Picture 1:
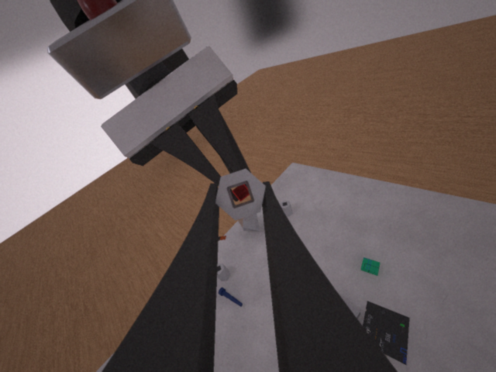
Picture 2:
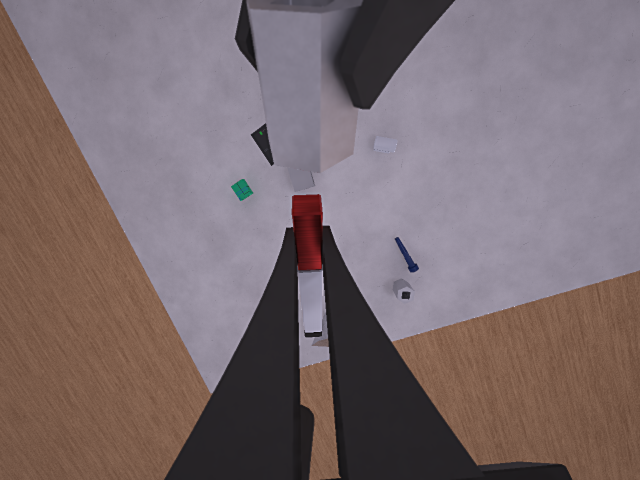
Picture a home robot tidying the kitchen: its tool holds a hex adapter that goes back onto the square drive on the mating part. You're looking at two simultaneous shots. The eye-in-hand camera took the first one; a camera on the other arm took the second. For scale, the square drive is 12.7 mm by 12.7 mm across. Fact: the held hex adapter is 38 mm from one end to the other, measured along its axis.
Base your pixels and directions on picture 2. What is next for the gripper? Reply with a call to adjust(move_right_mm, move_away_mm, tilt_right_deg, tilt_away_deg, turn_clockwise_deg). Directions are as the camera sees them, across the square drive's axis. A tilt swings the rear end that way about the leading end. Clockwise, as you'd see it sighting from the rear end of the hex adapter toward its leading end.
adjust(-2.0, -1.0, 0, 0, -20)
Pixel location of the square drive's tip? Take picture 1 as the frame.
[241, 192]
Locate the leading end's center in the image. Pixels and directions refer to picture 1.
[240, 194]
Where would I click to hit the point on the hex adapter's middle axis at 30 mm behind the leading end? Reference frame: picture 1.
[240, 194]
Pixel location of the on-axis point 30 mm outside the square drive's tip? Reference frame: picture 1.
[241, 191]
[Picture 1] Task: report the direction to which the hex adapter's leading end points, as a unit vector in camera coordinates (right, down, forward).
[-0.04, 0.04, 1.00]
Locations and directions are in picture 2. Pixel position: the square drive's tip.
[306, 203]
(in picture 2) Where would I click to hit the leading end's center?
[309, 148]
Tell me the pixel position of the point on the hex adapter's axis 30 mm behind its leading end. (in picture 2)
[306, 41]
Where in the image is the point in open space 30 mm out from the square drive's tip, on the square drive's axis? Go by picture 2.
[303, 134]
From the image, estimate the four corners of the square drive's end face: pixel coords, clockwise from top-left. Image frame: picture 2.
[293, 195], [318, 194], [320, 211], [293, 212]
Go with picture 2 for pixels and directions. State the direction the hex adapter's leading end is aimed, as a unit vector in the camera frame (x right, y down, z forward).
[0.00, 0.64, 0.77]
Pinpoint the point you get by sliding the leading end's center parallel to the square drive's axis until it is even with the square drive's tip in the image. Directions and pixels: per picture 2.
[311, 201]
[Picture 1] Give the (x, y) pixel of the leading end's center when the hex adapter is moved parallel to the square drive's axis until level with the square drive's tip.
[240, 194]
